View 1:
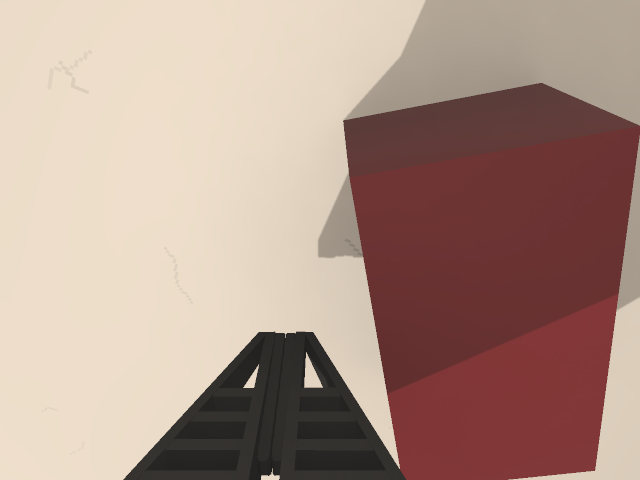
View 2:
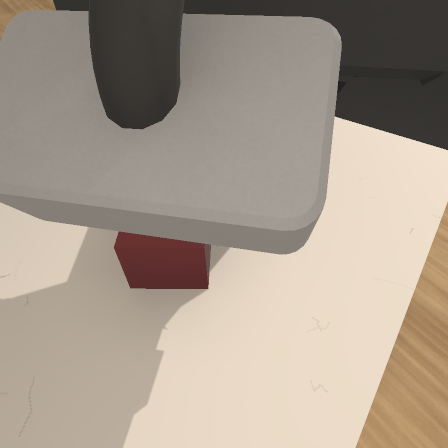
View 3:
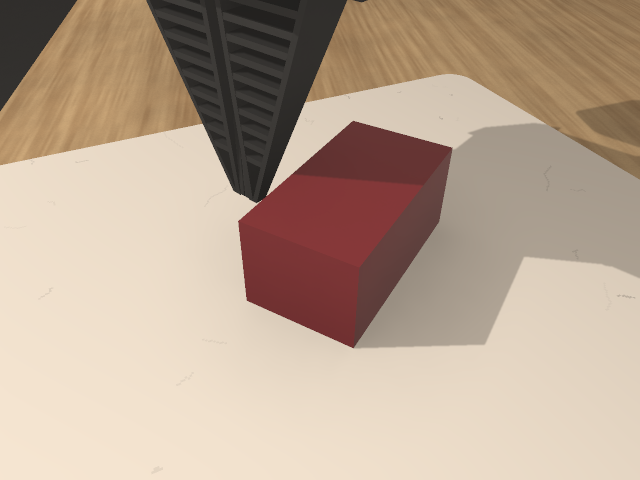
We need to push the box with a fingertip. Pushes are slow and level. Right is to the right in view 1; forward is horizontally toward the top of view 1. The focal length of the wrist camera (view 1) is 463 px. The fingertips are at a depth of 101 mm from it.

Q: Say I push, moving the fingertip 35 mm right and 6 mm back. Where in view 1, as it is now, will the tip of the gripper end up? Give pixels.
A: (442, 362)

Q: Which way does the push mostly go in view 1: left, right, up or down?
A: right

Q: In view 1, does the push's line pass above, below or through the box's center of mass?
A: Below it

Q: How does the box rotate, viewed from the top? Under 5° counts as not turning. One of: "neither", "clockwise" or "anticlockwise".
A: anticlockwise

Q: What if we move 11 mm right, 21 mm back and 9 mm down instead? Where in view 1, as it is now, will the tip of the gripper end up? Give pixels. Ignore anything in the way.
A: (335, 381)
